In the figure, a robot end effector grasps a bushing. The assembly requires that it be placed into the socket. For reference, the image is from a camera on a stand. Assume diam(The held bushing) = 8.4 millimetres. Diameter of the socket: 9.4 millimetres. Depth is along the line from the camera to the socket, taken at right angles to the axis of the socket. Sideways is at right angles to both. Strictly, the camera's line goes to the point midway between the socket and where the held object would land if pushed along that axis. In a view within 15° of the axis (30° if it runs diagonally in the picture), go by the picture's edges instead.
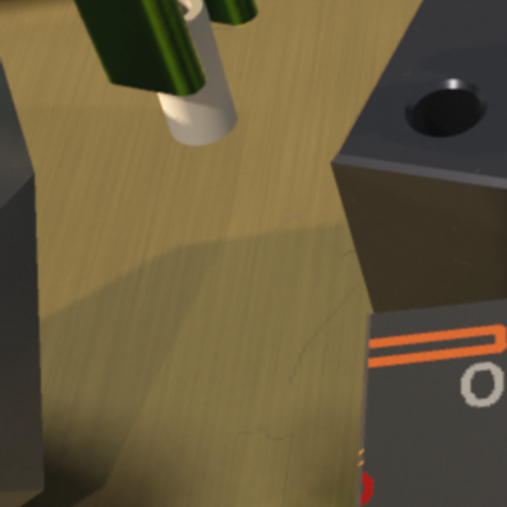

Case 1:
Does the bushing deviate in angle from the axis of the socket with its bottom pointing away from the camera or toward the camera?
toward
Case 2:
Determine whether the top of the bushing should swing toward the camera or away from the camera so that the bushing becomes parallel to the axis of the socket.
toward
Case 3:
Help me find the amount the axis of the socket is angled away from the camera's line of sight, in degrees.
47
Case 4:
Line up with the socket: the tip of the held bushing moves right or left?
right
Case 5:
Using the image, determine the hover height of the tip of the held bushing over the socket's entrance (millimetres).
1
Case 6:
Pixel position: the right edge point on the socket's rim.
[480, 98]
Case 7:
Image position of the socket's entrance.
[446, 108]
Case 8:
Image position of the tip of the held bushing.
[203, 123]
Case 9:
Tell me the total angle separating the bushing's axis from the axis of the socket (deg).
4
